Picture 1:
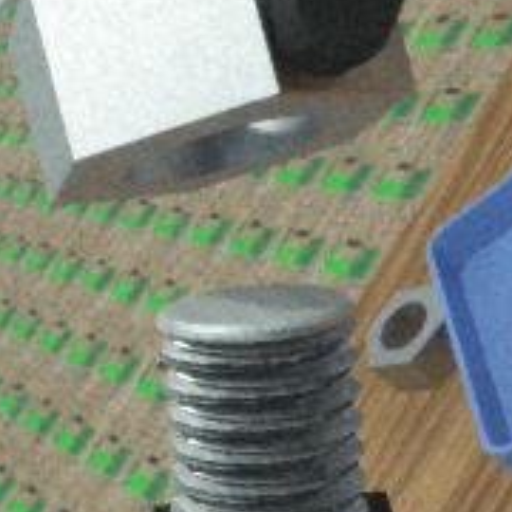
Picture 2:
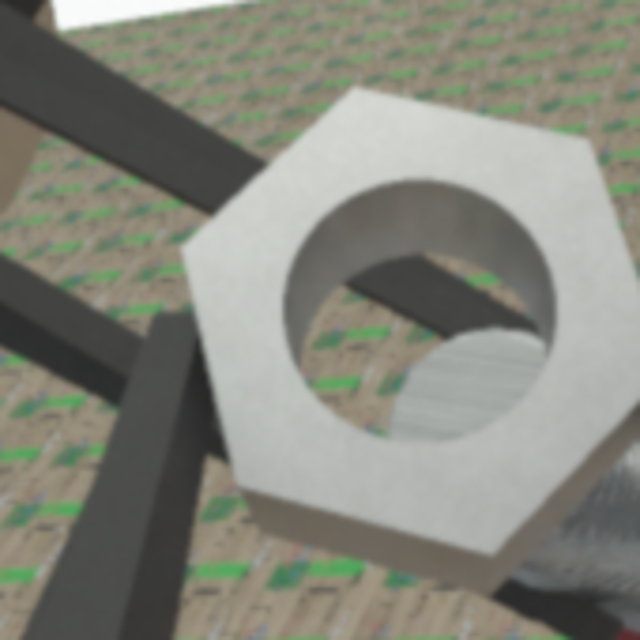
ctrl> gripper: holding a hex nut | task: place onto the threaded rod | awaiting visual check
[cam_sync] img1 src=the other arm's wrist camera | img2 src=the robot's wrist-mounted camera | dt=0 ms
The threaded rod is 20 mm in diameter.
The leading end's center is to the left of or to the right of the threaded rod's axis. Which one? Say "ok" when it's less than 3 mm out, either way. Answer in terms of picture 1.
ok

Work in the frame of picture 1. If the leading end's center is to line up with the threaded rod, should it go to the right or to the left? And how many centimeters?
0.15 cm right

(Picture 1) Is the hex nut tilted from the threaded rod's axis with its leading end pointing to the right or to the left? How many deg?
11 degrees right

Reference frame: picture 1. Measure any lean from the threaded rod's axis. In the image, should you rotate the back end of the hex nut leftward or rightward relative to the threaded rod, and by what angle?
Rightward, 11°

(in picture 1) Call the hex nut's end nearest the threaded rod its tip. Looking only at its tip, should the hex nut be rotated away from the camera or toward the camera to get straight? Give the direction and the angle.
Away from the camera, 17°

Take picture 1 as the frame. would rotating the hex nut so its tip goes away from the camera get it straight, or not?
yes

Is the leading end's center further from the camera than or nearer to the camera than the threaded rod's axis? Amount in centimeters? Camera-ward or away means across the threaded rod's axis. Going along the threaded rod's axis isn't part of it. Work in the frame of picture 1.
0.10 cm nearer

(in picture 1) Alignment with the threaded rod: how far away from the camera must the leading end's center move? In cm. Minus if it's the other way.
+0.10

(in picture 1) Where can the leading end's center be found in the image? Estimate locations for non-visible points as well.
[227, 151]

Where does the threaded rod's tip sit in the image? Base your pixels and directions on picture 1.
[254, 303]

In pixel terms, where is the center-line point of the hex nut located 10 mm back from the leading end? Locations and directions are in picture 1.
[200, 49]

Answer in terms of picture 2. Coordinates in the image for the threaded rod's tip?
[485, 434]

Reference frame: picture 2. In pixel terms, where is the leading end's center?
[423, 371]

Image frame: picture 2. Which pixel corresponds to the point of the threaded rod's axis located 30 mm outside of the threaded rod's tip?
[354, 344]

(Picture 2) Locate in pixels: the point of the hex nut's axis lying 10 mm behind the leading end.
[420, 335]

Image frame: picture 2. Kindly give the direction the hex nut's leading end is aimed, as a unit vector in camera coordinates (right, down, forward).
[0.09, 0.45, 0.89]

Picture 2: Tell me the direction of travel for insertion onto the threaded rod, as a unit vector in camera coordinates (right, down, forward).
[0.42, 0.41, 0.81]

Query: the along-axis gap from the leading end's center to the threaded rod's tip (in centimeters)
1.50

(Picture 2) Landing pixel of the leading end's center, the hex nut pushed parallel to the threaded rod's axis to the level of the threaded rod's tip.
[483, 414]

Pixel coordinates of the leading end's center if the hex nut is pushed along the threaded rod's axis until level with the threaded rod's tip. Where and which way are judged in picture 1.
[239, 306]

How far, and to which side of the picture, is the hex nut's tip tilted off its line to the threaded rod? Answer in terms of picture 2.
20° to the left

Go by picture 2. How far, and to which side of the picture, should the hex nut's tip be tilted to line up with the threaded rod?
20° to the right
